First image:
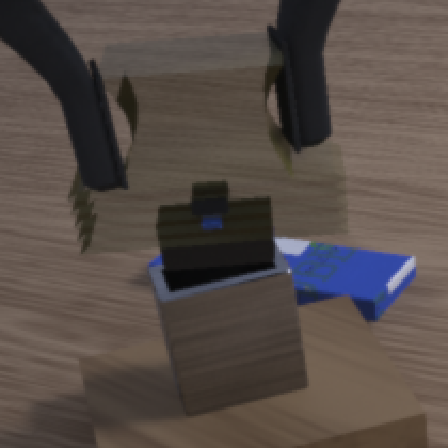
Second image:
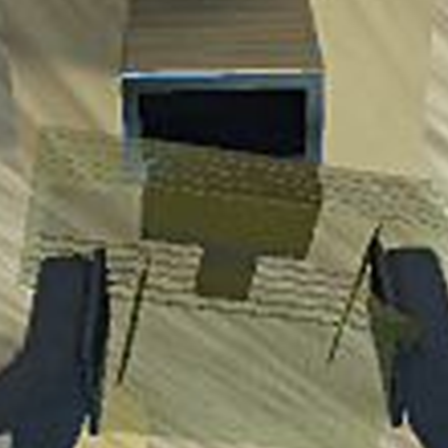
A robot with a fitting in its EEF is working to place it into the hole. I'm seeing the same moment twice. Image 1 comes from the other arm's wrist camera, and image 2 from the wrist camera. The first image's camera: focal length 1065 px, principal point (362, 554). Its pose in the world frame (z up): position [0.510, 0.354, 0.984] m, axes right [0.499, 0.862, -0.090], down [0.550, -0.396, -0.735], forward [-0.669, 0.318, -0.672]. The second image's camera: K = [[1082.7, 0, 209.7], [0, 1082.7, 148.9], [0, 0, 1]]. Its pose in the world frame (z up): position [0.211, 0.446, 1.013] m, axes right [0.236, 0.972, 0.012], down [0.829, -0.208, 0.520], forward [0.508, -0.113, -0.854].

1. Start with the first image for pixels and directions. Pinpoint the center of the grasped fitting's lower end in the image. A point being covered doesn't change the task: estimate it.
(220, 254)
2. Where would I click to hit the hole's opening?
(218, 268)
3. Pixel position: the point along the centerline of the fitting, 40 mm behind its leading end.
(193, 66)
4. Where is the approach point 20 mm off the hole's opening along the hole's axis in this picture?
(201, 185)
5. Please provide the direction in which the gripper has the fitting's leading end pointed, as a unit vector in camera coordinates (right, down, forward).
[0.05, 0.74, 0.67]
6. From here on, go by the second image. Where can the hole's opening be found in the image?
(223, 124)
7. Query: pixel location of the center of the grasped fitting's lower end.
(226, 180)
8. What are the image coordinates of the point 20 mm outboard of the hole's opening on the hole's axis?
(226, 197)
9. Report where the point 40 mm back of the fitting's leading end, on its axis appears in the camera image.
(250, 363)
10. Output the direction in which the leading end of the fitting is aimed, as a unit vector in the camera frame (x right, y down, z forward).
[-0.06, -0.52, 0.85]
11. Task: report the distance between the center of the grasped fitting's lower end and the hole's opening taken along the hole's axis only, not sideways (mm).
6 mm
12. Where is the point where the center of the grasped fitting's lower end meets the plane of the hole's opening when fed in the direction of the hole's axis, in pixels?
(225, 158)
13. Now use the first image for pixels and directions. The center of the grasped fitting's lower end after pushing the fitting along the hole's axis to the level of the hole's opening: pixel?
(225, 280)
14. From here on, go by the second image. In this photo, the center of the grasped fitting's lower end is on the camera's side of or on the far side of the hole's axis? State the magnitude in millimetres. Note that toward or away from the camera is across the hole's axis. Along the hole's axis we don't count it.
Far side, 6 mm
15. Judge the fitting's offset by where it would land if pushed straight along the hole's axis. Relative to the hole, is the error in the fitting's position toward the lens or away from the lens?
Away from the lens
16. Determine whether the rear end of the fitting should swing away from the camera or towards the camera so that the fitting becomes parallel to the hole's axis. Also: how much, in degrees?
Towards, 0.2°
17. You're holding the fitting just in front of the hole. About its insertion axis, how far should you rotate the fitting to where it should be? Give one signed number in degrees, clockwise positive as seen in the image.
-12.8°
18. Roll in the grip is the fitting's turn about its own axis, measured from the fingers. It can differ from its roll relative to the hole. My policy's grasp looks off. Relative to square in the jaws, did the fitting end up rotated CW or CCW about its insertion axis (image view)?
CW
